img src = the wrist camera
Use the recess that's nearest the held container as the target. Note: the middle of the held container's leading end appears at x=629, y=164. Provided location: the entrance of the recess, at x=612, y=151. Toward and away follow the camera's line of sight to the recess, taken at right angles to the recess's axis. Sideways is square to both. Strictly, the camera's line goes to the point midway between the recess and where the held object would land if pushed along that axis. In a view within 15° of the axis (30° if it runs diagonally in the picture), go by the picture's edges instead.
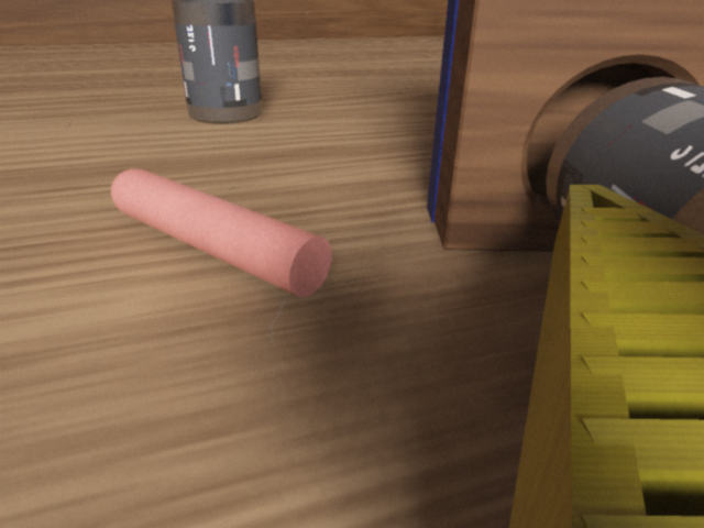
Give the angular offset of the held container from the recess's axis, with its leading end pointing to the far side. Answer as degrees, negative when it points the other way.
0

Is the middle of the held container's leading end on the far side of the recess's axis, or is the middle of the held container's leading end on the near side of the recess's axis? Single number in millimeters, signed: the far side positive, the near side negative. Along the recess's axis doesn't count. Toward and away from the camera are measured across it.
-0.5

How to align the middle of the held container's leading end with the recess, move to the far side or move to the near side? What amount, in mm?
0.5 mm to the far side

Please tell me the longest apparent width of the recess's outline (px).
186

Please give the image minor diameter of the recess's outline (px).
141

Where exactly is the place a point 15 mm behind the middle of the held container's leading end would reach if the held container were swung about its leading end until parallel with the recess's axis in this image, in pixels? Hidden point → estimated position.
x=666, y=189

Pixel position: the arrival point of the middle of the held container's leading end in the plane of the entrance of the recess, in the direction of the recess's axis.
x=610, y=151
